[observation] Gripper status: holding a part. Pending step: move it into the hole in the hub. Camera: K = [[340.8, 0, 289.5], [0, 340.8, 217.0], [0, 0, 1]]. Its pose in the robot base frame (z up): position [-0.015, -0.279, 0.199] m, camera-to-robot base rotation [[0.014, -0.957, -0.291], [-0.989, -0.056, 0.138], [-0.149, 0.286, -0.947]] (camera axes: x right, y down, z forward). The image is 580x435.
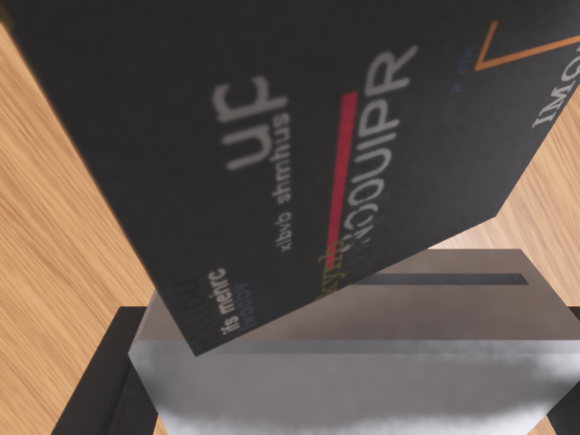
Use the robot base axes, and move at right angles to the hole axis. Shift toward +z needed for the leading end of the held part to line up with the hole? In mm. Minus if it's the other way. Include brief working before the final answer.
Move to the right ≈ -0.8 mm, along [-0.09, -0.99, 0.13]
Move further from the camera ≈ 3.3 mm, along [0.33, -0.15, -0.93]
z: -0.8 × 0.13 + 3.3 × -0.93 = -3.2 mm
Final answer: -3.2
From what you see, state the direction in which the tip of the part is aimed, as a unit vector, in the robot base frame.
[-0.86, 0.05, -0.50]
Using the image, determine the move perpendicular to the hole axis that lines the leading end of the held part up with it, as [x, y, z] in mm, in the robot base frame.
[1.1, 0.3, -3.2]
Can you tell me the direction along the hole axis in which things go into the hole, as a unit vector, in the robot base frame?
[-0.94, 0.04, -0.34]
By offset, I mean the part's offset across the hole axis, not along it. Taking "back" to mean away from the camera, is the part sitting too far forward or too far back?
too far forward
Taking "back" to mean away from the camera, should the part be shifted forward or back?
back
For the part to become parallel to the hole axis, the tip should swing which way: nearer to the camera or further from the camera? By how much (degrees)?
10° nearer
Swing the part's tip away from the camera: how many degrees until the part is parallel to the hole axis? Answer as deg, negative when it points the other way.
-10
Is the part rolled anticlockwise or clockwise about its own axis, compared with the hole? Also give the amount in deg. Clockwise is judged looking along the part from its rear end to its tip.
26° anticlockwise
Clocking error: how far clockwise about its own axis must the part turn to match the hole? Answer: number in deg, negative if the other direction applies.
+26
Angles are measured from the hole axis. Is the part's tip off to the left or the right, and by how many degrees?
The left, 2°
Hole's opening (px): (360, 279)
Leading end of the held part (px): (366, 274)
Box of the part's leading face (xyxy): [204, 216, 489, 353]
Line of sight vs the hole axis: 44°
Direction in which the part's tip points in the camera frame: [0.01, 0.68, 0.74]
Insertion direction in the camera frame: [0.00, 0.80, 0.60]
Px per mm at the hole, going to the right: 6.1
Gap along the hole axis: 4.5 mm
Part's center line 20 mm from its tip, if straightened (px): (389, 156)
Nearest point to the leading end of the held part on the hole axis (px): (363, 259)
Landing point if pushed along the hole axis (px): (362, 294)
